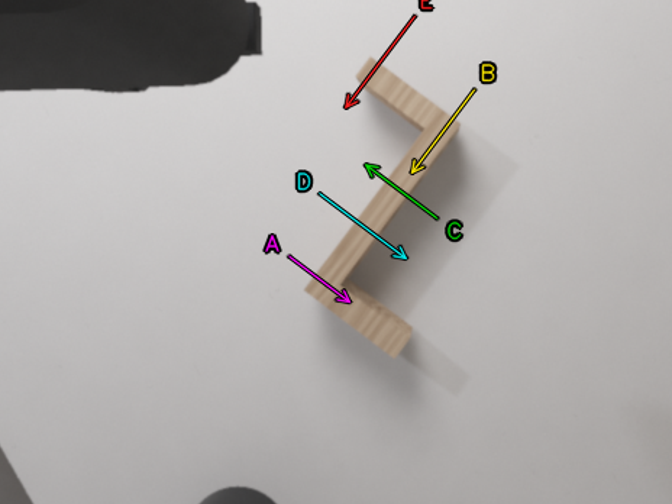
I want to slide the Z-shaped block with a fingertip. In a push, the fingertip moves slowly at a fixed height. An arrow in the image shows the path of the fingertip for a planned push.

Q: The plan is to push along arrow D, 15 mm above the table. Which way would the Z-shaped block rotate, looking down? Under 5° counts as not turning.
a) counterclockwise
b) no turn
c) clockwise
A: a

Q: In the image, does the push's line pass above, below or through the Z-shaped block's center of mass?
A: Below it

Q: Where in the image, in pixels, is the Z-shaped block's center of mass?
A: (385, 206)

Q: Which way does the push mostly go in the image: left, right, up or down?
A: right

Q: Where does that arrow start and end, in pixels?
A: From (319, 193) to (405, 258)
